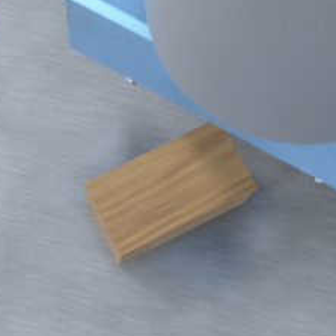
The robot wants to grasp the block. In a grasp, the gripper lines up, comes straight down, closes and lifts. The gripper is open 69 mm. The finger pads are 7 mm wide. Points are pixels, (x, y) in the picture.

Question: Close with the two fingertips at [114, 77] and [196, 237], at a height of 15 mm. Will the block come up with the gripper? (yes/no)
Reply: yes
